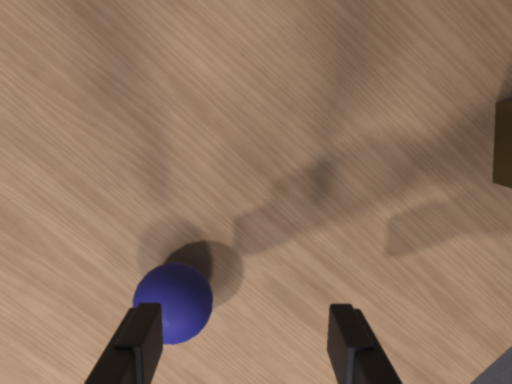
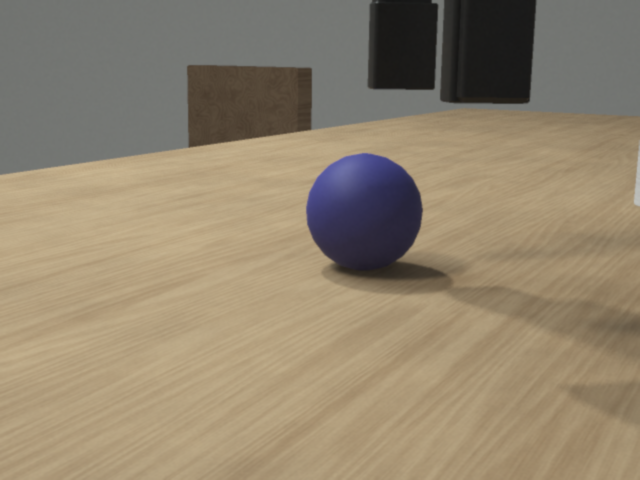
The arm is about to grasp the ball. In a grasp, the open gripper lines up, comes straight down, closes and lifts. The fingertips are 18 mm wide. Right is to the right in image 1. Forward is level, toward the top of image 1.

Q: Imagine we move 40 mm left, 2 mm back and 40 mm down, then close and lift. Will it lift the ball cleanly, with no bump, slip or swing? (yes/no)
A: yes
